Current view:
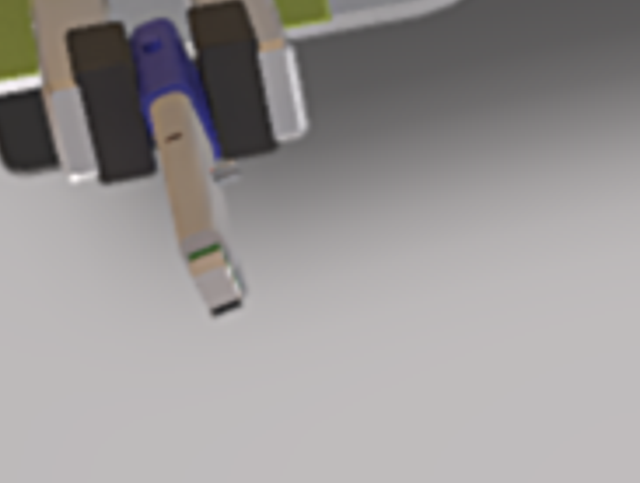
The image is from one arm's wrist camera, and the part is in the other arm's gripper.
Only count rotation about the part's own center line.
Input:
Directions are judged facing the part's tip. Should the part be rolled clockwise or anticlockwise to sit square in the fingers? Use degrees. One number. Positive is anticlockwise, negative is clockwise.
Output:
-12
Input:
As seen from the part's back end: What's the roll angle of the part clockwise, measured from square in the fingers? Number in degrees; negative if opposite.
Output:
12
